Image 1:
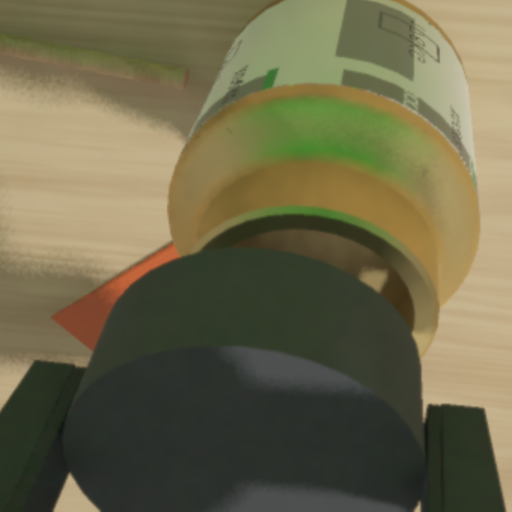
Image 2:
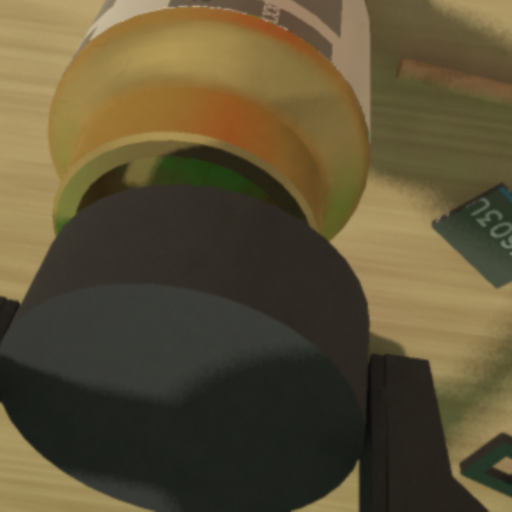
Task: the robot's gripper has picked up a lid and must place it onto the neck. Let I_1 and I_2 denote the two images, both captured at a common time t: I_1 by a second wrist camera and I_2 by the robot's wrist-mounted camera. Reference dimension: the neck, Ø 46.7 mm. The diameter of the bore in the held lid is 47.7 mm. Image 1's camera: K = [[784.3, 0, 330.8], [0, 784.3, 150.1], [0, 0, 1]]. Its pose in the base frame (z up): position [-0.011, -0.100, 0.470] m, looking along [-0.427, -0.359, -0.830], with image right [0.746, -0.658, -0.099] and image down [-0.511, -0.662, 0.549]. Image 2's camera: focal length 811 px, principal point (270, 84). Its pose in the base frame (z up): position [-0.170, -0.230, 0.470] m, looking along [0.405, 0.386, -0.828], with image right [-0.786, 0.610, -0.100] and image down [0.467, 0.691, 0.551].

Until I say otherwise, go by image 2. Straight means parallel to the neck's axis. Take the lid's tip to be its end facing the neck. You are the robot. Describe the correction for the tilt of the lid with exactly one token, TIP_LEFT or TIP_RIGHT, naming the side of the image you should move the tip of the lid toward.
TIP_LEFT
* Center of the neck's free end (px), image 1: (306, 313)
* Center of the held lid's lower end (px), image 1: (261, 367)
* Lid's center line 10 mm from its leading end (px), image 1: (252, 418)
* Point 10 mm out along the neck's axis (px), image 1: (299, 356)
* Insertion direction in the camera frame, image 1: [0.10, -0.55, 0.83]
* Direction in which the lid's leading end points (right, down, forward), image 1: [0.06, -0.55, 0.83]
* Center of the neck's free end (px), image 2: (184, 243)
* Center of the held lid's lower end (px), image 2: (204, 309)
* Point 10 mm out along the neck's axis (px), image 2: (172, 287)
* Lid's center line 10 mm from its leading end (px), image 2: (190, 362)
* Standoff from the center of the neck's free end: 13.3 mm
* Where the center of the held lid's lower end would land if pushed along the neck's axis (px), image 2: (217, 249)
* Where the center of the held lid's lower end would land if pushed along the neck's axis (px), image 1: (274, 309)
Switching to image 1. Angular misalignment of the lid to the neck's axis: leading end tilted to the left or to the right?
Left
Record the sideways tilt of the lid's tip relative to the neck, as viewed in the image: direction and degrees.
Left, 2.2°
